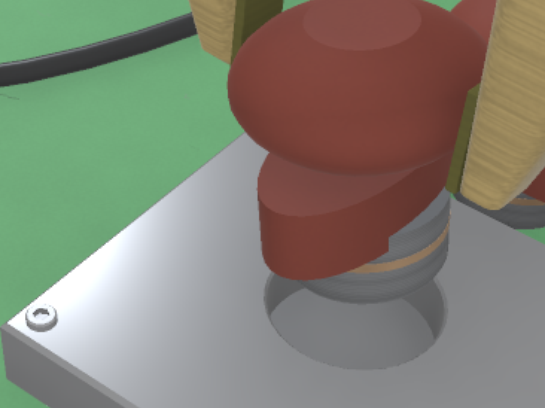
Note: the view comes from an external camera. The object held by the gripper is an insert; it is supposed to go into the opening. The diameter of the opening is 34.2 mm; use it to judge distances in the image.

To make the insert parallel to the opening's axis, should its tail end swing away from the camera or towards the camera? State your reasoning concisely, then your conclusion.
Tip at (364, 252)
30 mm back along its center line: (362, 114)
If it were straight, that would be at (383, 123)
The difference has a component of 8.2 px away from the camera
At about 3.68 px/mm, that's 8.2 / 3.68 = 2.2 mm
Its tail end leans asin(2.2 / 30) = 4° that way, so its tip points towards the camera
Final answer: Towards
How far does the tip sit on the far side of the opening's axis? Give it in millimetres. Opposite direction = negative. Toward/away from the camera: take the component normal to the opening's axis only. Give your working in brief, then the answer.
Tip at (364, 252), opening at (355, 300)
Gap along the axis ≈ 13.6 mm
Pushed straight in, it lands at (356, 303)
Its miss has a component of 3.2 px towards the camera
Scale that way ≈ 3.73 px/mm
Offset = 3.2 / 3.73 = 0.9 mm
Final answer: -0.9
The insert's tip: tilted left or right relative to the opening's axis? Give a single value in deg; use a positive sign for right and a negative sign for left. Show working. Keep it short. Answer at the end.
Tip at (364, 252)
30 mm back along its center line: (362, 114)
If it were straight, that would be at (383, 123)
The difference has a component of 21.6 px left
At about 5.95 px/mm, that's 21.6 / 5.95 = 3.6 mm
Its tail end leans asin(3.6 / 30) = 7° that way, so its tip points right
Final answer: 7
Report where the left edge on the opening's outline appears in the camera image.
(267, 287)
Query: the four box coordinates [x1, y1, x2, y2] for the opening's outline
[266, 239, 444, 367]
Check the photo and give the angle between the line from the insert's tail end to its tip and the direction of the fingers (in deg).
9
